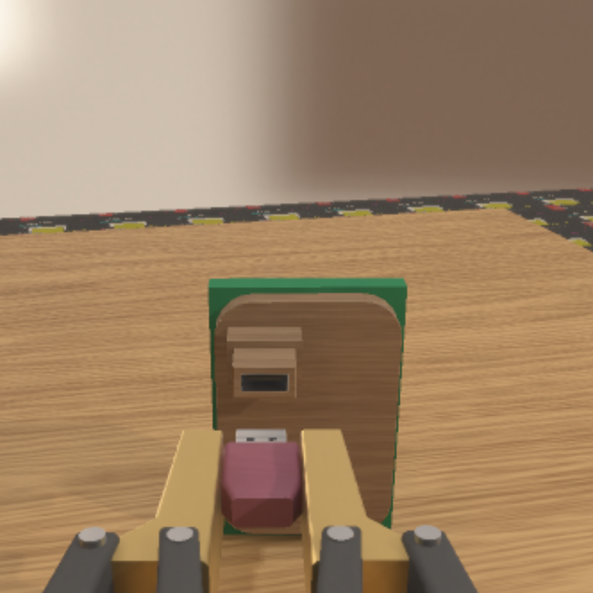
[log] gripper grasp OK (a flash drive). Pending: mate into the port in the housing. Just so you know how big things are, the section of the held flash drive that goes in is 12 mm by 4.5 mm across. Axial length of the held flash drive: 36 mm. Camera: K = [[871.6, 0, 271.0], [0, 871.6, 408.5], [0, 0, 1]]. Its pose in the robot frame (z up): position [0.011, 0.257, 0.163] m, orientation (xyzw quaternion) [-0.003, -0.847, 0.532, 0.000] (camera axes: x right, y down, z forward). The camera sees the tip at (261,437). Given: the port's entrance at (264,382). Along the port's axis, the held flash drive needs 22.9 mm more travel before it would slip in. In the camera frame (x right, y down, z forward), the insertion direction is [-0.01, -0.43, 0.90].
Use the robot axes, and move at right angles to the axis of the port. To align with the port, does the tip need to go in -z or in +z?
+z
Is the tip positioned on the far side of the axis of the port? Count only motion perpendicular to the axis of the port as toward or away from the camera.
yes
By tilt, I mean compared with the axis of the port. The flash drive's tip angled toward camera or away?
away
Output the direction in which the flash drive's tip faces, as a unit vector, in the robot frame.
[0.01, -1.00, -0.04]
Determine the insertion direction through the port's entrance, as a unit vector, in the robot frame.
[0.00, -1.00, 0.00]
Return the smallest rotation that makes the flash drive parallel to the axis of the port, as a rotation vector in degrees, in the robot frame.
[-2, 0, -1]
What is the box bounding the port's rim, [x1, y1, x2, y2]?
[240, 374, 287, 391]
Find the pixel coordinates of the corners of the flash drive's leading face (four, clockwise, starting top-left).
(236,429), (286,428), (285,445), (236,446)
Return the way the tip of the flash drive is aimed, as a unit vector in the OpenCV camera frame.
[-0.02, -0.40, 0.92]
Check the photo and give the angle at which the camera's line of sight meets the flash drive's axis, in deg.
25 degrees
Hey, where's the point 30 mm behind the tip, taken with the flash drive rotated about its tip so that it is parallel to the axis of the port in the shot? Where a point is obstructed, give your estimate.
(260,502)
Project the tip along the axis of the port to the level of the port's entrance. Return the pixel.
(261,397)
